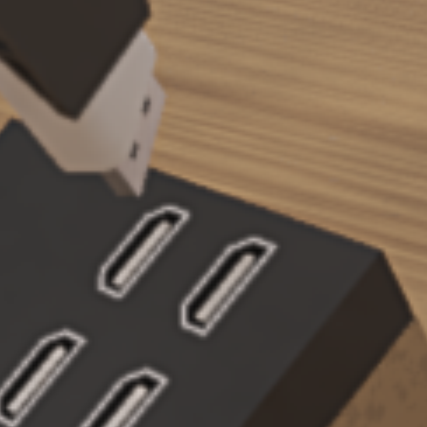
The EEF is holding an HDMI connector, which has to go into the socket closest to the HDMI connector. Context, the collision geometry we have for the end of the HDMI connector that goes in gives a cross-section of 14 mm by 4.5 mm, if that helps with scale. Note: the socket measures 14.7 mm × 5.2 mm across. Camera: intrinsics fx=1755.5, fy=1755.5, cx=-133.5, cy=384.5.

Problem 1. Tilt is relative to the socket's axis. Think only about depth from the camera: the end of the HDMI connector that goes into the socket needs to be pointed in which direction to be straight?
Toward the camera
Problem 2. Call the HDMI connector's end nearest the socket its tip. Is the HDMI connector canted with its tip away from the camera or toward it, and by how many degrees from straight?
Tip away from the camera, 10.3°
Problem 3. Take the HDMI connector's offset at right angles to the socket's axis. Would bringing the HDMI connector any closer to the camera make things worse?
Yes
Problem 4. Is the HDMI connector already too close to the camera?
Yes
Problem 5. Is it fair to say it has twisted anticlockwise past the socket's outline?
Yes
